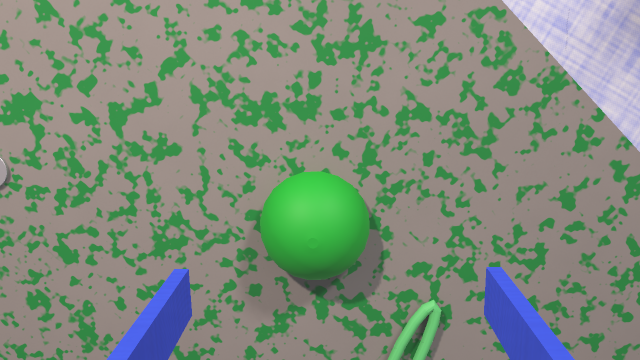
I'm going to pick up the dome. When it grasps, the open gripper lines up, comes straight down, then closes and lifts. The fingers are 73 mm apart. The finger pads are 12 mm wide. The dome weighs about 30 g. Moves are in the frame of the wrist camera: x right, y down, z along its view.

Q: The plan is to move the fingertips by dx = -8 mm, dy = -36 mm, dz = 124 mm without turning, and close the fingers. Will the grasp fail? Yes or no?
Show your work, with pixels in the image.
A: Open fingertips: (235, 163) and (387, 161)
Their height above the table: 19 mm
Way in: clear.
Between the pads: nothing. They close 10 mm to the side of it.
Answer: Yes
